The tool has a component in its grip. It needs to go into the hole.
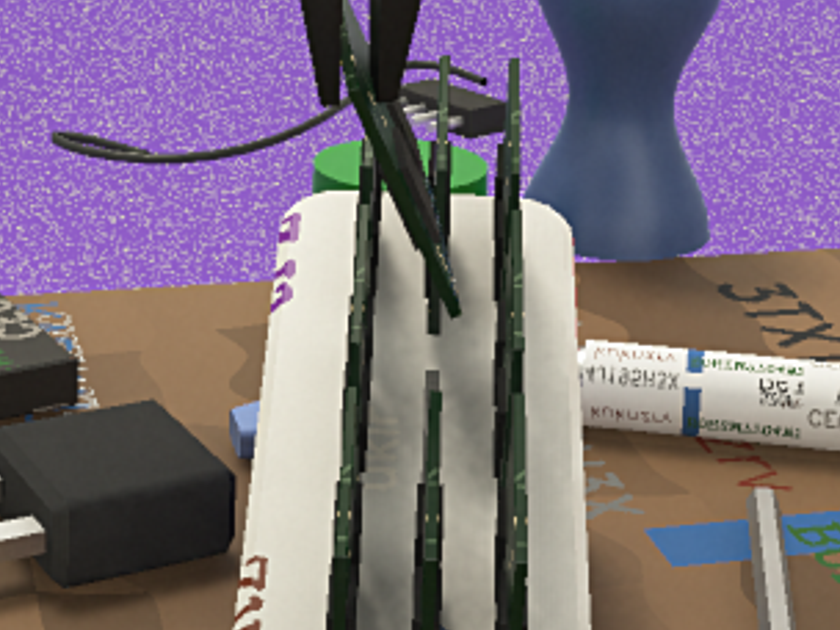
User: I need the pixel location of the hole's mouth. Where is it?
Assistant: (430, 440)
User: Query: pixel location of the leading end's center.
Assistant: (441, 250)
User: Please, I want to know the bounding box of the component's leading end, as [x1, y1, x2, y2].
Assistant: [421, 186, 462, 320]
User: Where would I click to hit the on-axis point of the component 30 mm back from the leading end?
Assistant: (367, 86)
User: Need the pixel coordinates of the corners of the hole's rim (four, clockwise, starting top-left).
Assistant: (425, 369), (439, 370), (435, 515), (420, 515)
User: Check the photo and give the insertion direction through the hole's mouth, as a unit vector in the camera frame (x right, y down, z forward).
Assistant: [-0.05, 0.83, 0.56]
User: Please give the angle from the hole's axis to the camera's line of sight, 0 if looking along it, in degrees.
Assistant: 42 deg
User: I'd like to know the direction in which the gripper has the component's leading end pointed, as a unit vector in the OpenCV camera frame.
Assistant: [0.31, 0.79, 0.52]
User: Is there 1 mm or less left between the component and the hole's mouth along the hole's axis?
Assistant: No
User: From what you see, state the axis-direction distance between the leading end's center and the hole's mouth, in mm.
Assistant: 43.9 mm
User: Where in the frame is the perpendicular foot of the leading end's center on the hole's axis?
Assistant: (441, 222)
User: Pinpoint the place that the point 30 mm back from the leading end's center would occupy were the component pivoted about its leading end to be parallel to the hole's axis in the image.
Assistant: (450, 79)
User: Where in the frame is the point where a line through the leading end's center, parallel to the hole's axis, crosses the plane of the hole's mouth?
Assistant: (429, 469)
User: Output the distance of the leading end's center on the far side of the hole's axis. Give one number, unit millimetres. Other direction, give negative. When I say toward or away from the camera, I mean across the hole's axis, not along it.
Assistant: -5.7
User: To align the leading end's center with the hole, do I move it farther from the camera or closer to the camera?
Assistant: Farther
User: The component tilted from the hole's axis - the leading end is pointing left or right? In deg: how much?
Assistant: Right, 21 deg
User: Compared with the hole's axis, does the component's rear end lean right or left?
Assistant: Left
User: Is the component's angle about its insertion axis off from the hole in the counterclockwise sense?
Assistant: Yes.
